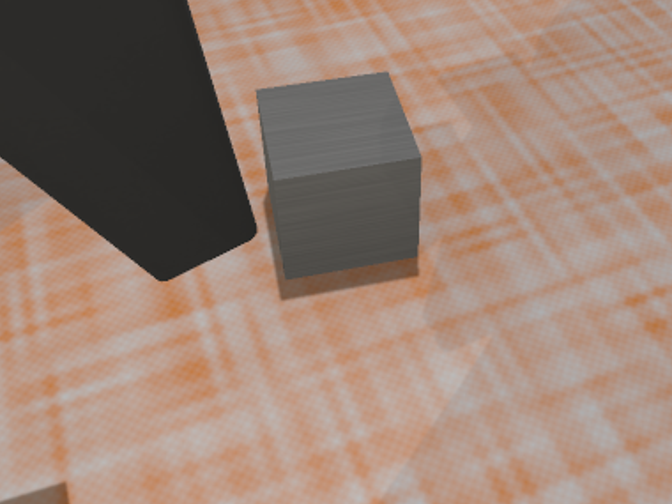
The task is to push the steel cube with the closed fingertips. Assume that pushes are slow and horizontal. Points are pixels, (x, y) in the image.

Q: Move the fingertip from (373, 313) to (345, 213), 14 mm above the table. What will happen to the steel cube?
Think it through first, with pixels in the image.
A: In the image, it goes mostly up.
The center of mass is at (337, 173). Projected to the push's height, it's at (338, 185).
The push's line passes through the center of mass.
Pushing up, through the center of mass, slides it with almost no turn.
Answer: It slides along with almost no turn.
